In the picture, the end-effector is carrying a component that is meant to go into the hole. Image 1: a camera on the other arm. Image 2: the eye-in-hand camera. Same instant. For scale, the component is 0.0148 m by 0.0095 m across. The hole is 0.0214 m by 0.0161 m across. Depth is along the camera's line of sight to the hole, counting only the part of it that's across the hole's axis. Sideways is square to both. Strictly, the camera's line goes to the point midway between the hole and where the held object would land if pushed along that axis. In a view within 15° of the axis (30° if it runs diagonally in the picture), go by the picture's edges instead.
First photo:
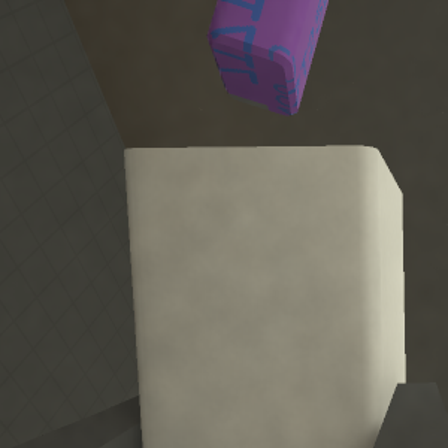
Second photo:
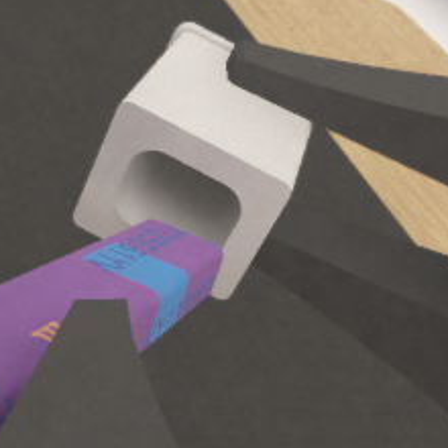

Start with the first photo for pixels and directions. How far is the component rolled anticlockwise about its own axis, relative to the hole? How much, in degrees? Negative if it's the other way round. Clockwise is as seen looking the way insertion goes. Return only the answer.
10

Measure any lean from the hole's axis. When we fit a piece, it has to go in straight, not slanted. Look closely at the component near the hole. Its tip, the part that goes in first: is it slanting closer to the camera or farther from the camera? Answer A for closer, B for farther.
A

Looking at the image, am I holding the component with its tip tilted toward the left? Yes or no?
Yes

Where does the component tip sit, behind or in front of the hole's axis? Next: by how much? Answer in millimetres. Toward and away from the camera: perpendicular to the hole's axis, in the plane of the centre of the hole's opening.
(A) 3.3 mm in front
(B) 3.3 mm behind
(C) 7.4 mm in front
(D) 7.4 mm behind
A

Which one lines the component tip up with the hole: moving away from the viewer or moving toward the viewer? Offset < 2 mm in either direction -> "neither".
Away
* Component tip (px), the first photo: [254, 82]
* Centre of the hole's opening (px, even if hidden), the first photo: [288, 176]
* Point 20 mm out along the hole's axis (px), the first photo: [282, 15]
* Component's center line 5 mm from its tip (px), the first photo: [265, 45]
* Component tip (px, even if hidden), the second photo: [178, 257]
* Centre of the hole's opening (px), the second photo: [176, 205]
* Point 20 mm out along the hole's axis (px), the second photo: [145, 263]
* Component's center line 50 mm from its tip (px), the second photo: [33, 347]
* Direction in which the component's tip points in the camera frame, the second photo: [0.33, -0.22, 0.92]
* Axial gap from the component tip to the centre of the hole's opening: 10.4 mm
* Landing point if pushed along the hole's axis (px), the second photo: [192, 228]
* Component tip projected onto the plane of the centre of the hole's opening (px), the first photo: [258, 170]
